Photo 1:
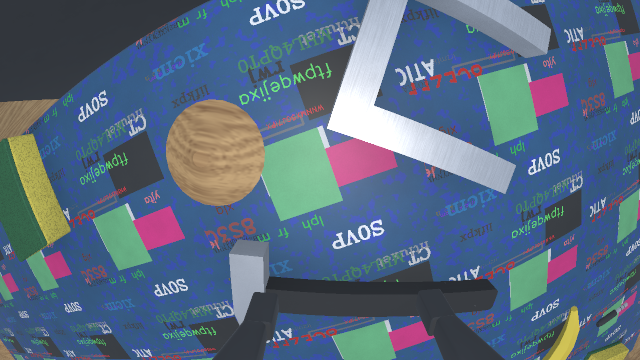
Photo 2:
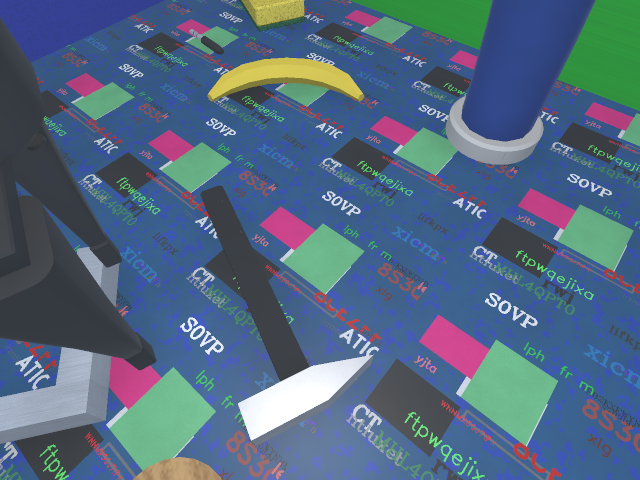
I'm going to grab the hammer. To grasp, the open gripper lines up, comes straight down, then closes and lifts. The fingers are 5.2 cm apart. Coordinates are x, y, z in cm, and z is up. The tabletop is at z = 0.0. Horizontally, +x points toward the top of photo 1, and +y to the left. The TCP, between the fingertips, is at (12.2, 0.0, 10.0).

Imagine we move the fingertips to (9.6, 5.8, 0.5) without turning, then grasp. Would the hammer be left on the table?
No.

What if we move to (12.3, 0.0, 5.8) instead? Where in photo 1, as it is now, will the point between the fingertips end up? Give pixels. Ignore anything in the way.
(342, 248)

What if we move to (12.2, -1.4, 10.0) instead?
(385, 301)
